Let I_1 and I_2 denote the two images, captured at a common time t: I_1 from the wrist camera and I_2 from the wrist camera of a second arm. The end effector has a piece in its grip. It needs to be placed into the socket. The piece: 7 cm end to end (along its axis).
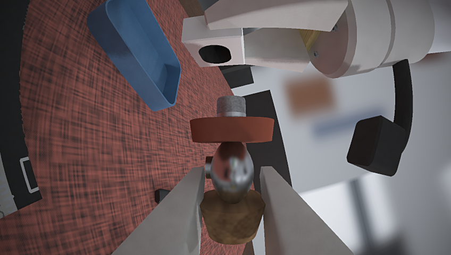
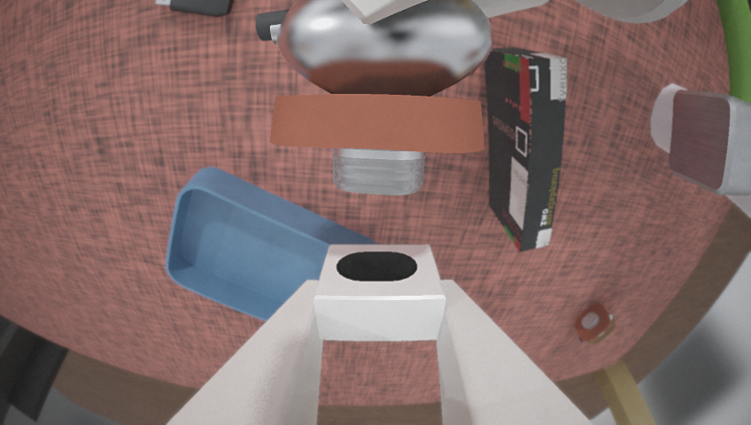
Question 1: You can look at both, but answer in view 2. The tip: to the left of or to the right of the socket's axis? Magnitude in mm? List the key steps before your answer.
Tip at (377, 185), socket at (376, 265)
Gap along the axis ≈ 27.9 mm
Pushed straight in, it lands at (378, 281)
Its miss has a component of 1.4 px to the right
Scale that way ≈ 3.41 px/mm
Offset = 1.4 / 3.41 = 0.4 mm
Final answer: 0.4 mm right
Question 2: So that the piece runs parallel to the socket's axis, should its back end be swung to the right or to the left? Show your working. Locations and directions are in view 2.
Tip at (377, 185)
30 mm back along its center line: (380, 60)
If it were straight, that would be at (376, 60)
The difference has a component of 4.0 px to the right
At about 4.42 px/mm, that's 4.0 / 4.42 = 0.9 mm
Its back end leans asin(0.9 / 30) = 2° that way, so its tip points to the left
Final answer: left
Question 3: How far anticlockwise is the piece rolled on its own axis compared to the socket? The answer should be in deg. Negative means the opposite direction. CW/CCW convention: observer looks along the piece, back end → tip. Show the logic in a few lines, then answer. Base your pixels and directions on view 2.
Across its tip, its midline runs from (337, 182) to (419, 188)
Matched to the socket, that would run from (336, 184) to (419, 186)
So it's rolled about 8° clockwise
Final answer: -8
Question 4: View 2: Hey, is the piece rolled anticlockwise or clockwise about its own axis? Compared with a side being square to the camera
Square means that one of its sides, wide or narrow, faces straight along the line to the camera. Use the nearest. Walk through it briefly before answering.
Across its tip, its midline runs from (337, 182) to (419, 188)
Square to the camera, that would run from (336, 184) to (419, 186)
So it's rolled about 8° clockwise
Final answer: clockwise
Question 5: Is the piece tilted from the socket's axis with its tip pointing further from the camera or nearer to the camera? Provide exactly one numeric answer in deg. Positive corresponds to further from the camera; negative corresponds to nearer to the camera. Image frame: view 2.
0
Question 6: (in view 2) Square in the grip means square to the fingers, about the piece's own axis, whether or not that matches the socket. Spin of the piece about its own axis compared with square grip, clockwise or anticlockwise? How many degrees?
2 degrees clockwise
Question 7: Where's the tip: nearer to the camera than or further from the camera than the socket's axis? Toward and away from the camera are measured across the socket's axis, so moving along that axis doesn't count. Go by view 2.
nearer
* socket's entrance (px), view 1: (215, 55)
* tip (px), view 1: (230, 100)
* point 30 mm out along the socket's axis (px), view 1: (215, 105)
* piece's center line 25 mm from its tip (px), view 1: (231, 148)
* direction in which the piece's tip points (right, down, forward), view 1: [-0.01, -1.00, 0.10]
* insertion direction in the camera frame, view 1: [-0.01, -1.00, 0.07]
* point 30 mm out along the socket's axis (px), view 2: (376, 168)
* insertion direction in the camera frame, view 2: [0.01, 0.93, 0.37]
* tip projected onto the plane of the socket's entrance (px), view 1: (230, 53)
